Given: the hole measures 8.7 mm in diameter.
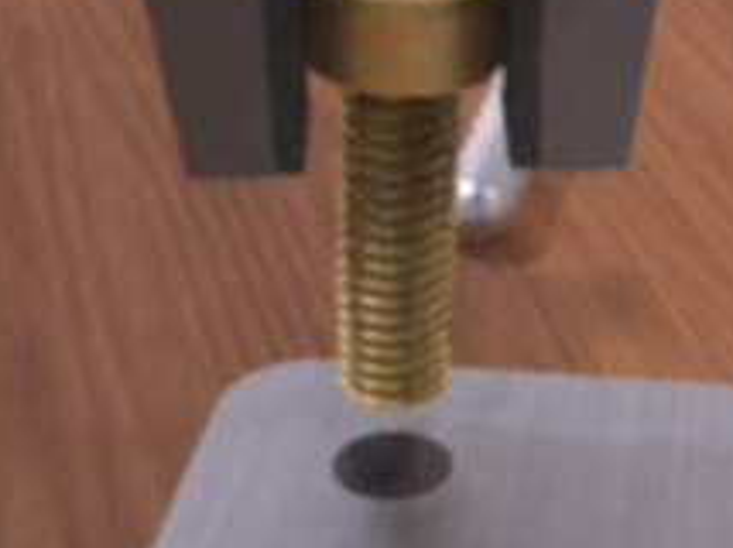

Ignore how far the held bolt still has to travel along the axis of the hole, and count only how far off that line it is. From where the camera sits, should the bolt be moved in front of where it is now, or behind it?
in front
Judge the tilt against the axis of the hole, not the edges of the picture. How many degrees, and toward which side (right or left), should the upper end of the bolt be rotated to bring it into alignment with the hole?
3° to the left
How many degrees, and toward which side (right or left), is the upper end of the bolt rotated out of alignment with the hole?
3° to the right
